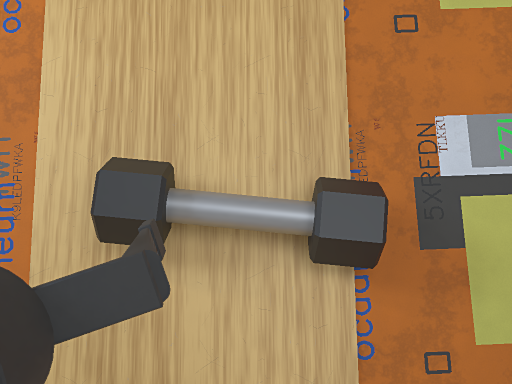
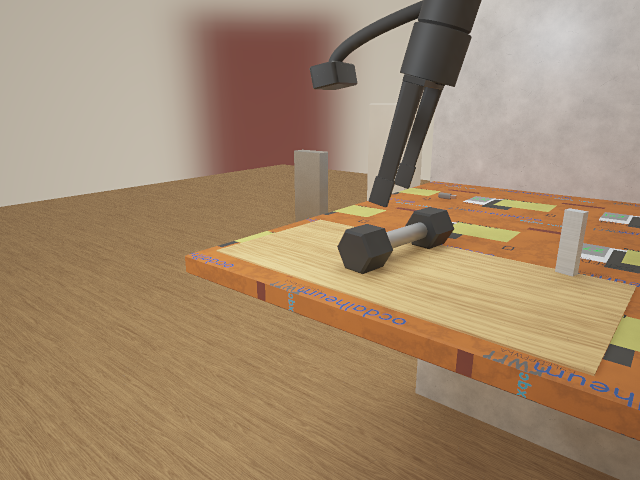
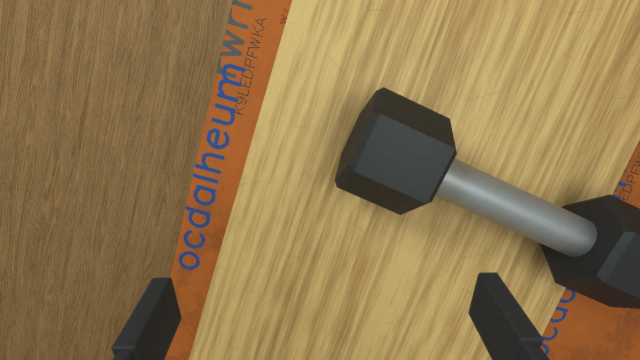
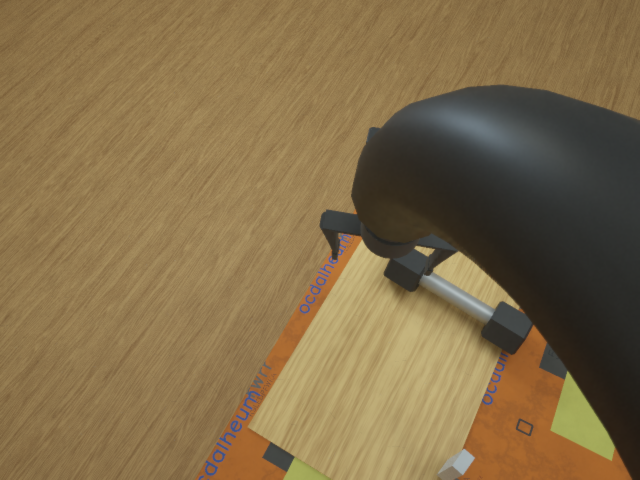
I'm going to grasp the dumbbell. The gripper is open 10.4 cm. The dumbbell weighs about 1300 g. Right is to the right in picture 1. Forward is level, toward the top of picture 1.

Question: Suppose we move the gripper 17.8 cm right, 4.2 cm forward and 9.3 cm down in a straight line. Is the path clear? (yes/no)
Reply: no
